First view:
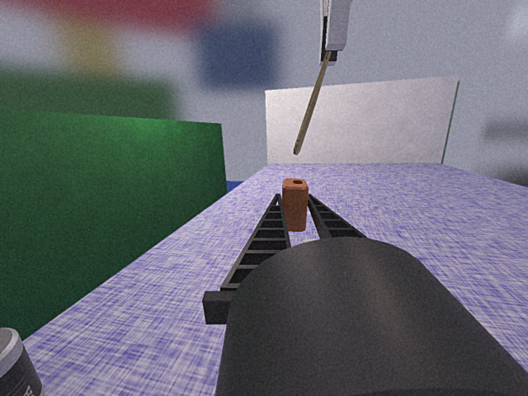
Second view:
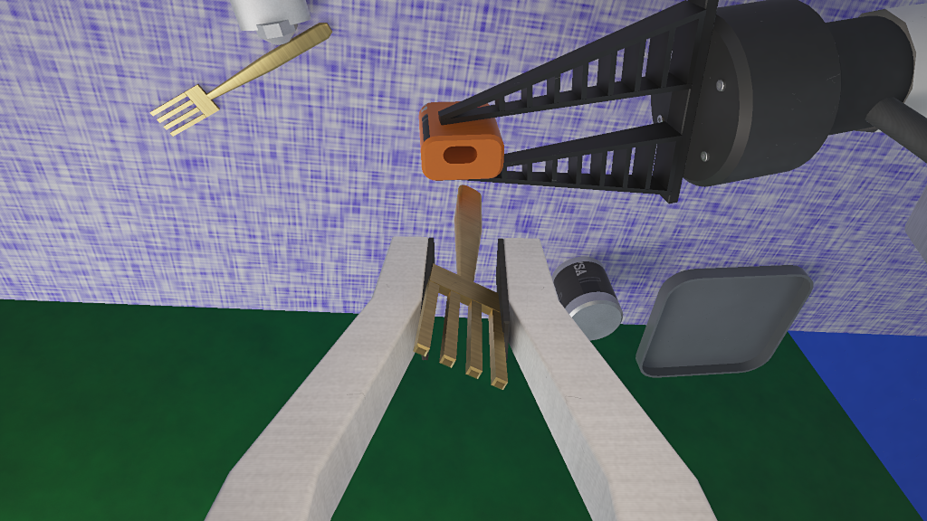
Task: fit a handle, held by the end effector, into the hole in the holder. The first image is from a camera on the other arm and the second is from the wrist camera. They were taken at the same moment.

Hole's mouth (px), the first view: (297, 182)
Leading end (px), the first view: (295, 154)
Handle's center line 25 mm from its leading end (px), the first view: (305, 124)
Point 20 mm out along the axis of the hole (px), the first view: (299, 158)
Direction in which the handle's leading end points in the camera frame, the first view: [-0.29, 0.94, 0.20]
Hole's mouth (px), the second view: (460, 154)
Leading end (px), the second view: (469, 189)
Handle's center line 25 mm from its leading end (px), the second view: (469, 207)
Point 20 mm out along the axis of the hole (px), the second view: (464, 178)
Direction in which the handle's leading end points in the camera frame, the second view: [0.02, -0.38, 0.93]
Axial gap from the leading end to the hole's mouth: 23.5 mm
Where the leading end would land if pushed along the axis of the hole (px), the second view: (464, 161)
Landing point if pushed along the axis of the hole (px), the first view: (293, 182)

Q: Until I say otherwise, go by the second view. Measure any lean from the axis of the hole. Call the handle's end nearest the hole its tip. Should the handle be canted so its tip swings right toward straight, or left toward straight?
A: Left

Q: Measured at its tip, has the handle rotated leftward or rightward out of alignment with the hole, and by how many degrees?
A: Rightward, 4°

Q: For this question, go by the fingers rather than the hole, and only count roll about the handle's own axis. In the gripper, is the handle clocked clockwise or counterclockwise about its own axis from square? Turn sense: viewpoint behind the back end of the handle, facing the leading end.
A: Clockwise

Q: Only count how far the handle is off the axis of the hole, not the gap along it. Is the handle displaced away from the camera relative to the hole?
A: Yes

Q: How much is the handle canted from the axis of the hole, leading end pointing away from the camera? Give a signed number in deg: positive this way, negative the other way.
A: +17

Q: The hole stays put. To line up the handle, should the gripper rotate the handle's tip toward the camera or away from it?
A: Rotate the tip 17° toward the camera.

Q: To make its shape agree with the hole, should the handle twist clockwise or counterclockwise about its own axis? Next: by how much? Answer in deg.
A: 26° counterclockwise

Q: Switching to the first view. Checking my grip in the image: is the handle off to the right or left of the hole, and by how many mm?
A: Left, 3.3 mm

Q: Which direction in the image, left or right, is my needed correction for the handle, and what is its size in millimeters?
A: Right, 3.3 mm
